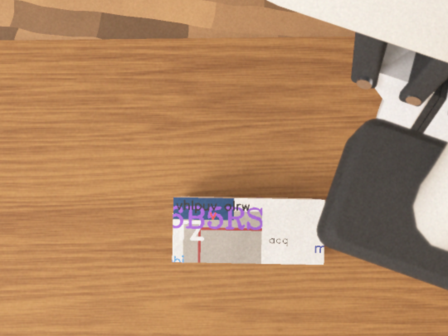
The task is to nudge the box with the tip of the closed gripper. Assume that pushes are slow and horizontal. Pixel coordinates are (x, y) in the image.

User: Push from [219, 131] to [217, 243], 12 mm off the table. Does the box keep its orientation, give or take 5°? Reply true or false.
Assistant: false
